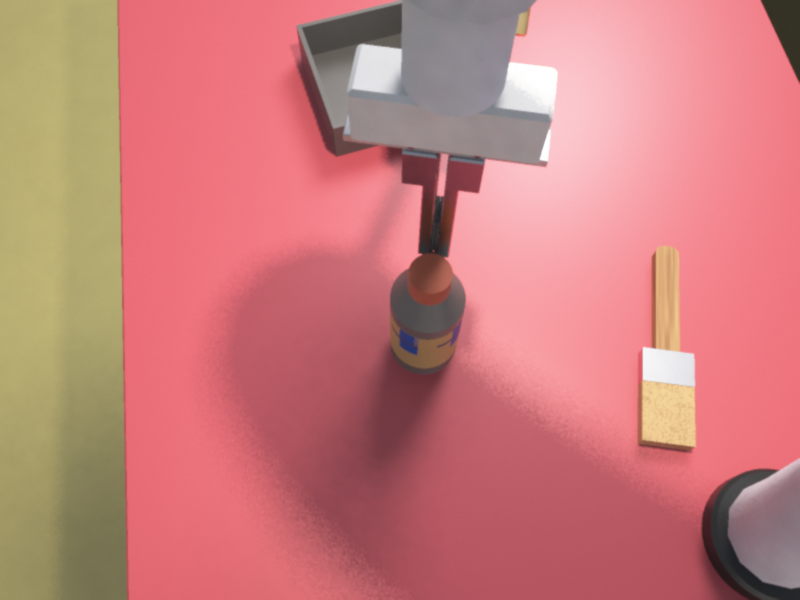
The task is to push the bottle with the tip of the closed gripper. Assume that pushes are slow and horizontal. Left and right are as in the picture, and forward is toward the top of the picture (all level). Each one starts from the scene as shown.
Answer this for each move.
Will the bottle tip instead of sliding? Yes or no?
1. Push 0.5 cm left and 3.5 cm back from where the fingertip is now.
Yes
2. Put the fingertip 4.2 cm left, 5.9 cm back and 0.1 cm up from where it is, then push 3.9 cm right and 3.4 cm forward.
Yes
